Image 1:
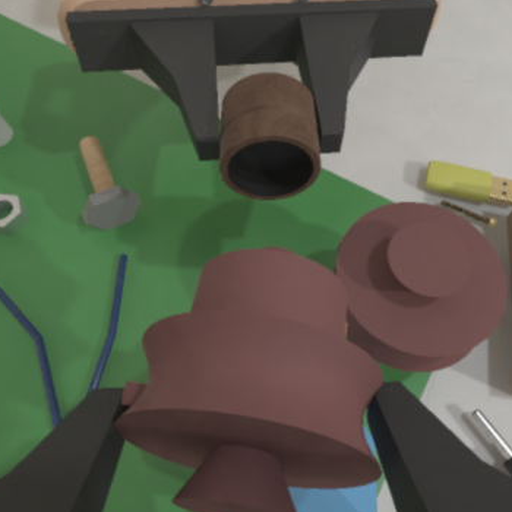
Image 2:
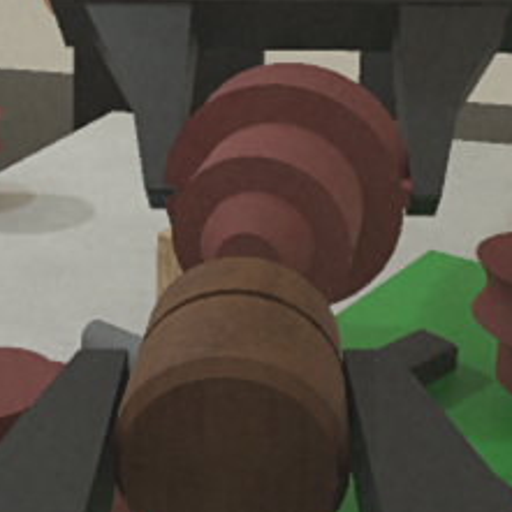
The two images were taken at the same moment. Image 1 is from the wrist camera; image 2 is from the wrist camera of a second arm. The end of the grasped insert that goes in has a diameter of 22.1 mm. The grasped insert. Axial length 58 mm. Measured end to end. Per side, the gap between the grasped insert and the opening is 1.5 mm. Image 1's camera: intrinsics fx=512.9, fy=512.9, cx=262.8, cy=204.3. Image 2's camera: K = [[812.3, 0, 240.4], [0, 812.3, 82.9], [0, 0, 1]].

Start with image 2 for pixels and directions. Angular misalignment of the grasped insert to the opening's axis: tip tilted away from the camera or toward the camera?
away
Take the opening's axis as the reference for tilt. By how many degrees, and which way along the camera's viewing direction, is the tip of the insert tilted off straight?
3° away from the camera
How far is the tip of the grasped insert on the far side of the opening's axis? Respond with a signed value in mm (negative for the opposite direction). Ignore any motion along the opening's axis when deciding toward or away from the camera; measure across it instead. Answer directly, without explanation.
+1.9
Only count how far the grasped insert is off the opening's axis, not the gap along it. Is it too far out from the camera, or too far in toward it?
Too far out from the camera, 1.9 mm.
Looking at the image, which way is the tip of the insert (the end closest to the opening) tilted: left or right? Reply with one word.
left
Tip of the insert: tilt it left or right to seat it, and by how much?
Right by 10°
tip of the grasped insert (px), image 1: (277, 260)
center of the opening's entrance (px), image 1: (270, 170)
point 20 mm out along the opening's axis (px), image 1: (273, 227)
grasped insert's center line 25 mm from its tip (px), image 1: (262, 351)
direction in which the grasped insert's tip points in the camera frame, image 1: [0.16, -0.77, 0.61]
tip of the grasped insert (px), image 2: (248, 264)
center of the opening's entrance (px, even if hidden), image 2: (243, 343)
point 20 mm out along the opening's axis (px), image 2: (250, 280)
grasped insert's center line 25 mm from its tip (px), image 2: (275, 208)
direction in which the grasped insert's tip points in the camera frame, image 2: [-0.25, 0.28, -0.93]
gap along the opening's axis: 29.3 mm
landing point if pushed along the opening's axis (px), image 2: (237, 354)
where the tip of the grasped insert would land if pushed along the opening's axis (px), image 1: (273, 174)
